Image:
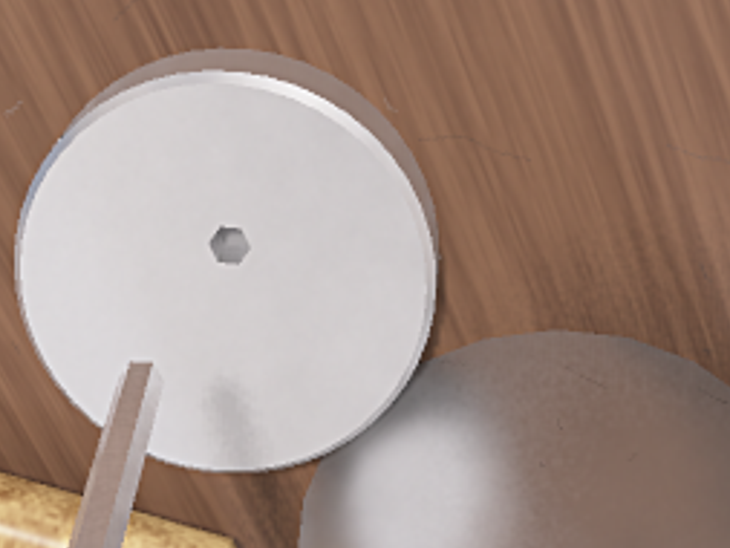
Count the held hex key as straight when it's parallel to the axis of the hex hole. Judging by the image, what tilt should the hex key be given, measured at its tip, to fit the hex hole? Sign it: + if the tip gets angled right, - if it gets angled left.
4°
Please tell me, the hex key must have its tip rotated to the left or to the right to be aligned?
To the right.
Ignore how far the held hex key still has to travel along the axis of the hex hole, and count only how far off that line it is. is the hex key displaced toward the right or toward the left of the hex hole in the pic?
toward the left
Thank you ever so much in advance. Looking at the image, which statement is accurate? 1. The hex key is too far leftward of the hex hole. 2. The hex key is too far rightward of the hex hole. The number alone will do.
1
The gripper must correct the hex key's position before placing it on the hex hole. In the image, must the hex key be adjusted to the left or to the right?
To the right
